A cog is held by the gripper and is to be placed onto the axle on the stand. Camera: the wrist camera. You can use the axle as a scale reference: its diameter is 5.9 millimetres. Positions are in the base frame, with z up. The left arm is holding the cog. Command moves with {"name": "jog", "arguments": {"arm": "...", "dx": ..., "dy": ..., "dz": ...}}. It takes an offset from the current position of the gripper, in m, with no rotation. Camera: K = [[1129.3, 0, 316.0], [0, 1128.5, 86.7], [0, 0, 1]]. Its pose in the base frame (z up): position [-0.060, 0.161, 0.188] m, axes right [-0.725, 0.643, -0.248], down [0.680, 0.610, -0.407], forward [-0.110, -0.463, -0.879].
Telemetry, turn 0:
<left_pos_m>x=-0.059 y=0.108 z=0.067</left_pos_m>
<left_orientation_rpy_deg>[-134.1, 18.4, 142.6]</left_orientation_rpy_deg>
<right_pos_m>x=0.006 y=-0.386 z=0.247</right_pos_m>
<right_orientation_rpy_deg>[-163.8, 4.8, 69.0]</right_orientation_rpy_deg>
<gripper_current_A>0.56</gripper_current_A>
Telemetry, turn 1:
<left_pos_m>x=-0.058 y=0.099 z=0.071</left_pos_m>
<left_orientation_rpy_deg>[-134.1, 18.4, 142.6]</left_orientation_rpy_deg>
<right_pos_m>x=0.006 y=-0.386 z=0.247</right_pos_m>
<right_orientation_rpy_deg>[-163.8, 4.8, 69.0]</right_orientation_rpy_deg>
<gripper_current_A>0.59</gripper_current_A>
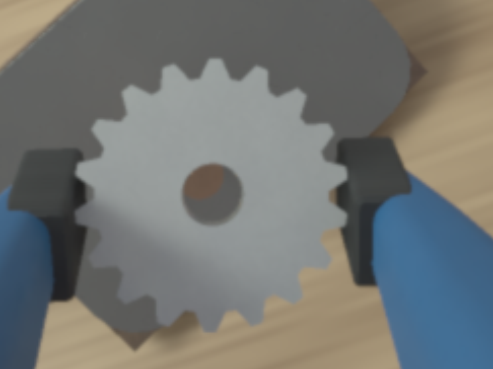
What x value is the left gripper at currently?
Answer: -0.058 m
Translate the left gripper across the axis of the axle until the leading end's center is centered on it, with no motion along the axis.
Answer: {"name": "jog", "arguments": {"arm": "left", "dx": 0.000, "dy": 0.000, "dz": 0.000}}
